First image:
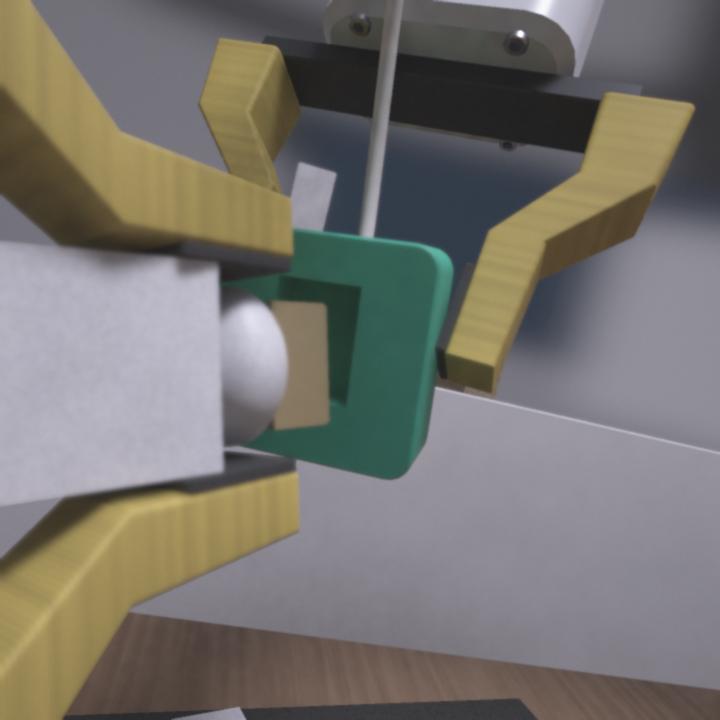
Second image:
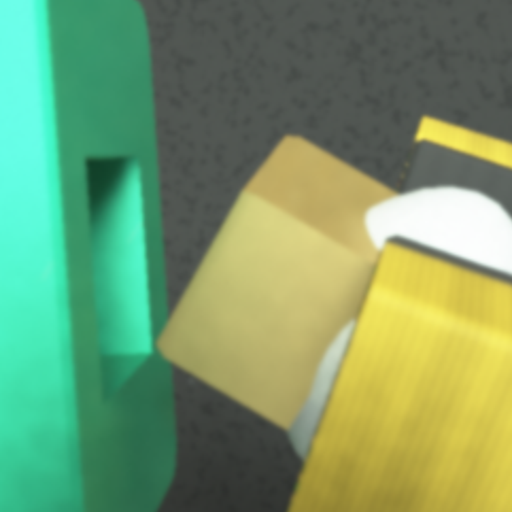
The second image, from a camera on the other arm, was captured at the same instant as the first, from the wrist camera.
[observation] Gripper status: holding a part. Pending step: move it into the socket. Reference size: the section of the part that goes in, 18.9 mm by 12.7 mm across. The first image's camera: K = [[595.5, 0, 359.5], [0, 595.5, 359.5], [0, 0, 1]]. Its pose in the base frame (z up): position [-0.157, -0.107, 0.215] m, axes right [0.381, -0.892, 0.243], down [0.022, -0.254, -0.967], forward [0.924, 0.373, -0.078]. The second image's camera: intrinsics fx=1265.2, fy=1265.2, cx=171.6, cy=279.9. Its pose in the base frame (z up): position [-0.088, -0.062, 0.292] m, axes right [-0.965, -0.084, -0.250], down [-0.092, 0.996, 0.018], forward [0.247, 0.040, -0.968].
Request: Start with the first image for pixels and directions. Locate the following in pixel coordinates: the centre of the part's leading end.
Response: (305,364)

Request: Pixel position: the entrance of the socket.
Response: (312,341)

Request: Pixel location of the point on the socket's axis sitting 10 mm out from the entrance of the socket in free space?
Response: (290,348)

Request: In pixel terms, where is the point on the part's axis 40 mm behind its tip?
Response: (36,371)

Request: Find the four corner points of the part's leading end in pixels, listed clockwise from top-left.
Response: (284,313), (326,307), (329,420), (286,416)

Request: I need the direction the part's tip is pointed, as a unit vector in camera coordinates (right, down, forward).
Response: [0.76, -0.02, 0.65]

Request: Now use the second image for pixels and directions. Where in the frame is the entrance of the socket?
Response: (122,266)

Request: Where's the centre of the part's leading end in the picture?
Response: (225,232)

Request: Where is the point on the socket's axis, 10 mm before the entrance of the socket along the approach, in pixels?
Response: (266,258)

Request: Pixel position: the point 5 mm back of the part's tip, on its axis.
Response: (286,268)

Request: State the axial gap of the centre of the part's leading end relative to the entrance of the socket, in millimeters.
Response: 7.1 mm

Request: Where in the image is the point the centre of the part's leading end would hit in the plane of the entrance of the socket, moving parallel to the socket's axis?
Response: (126,238)

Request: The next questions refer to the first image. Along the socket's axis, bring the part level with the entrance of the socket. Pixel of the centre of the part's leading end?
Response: (320,358)

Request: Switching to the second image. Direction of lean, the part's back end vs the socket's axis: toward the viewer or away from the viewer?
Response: Away

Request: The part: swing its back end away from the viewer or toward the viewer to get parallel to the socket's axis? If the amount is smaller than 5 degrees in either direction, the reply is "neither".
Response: neither

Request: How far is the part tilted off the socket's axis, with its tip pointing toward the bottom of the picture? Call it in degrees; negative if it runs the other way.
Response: -33.7

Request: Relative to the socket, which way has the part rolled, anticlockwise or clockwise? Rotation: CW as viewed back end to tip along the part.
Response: Anticlockwise

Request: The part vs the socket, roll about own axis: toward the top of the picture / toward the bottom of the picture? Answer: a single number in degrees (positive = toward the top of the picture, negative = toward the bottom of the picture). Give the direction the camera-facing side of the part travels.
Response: -13.7

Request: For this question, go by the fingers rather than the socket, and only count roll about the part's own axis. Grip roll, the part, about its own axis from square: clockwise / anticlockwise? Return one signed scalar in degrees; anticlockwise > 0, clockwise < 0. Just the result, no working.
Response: -0.1

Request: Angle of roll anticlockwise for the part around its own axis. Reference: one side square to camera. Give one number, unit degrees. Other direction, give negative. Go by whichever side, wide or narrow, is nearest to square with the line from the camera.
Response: +19.0

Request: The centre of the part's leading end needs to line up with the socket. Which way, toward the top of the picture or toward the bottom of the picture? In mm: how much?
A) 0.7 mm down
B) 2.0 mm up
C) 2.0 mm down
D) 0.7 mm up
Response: C

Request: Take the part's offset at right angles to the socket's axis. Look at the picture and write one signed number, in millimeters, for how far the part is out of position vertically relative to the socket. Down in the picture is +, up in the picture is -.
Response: -2.0 mm

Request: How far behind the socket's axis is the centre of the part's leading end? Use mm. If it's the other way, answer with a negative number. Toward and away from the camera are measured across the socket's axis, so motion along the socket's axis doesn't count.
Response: +2.7

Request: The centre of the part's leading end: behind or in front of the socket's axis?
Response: Behind
